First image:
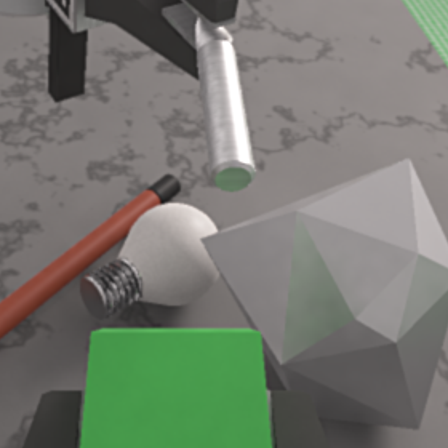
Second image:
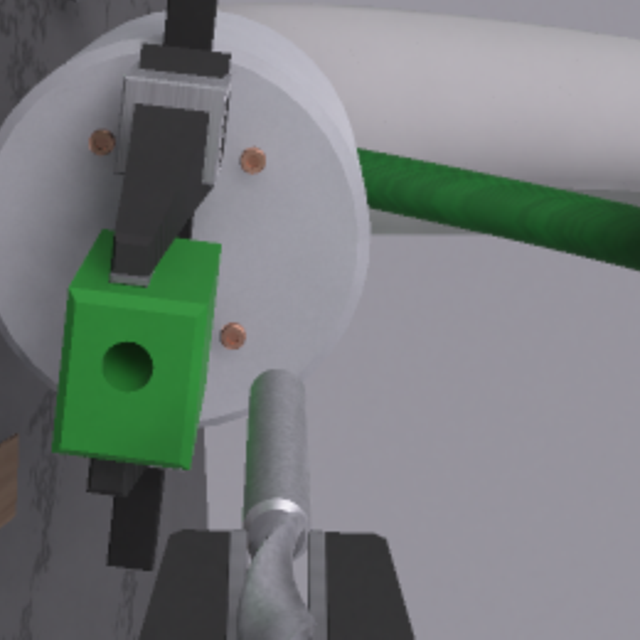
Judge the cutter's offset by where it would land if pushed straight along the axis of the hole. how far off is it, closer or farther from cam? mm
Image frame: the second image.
closer, 8.1 mm
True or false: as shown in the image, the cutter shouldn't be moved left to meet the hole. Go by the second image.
False
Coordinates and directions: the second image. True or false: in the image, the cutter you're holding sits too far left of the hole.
False
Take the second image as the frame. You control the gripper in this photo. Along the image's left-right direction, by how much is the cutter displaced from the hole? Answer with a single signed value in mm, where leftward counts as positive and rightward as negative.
-19.3 mm
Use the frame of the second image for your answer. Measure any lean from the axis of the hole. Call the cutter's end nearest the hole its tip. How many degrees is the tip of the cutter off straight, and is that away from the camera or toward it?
3°, toward the camera
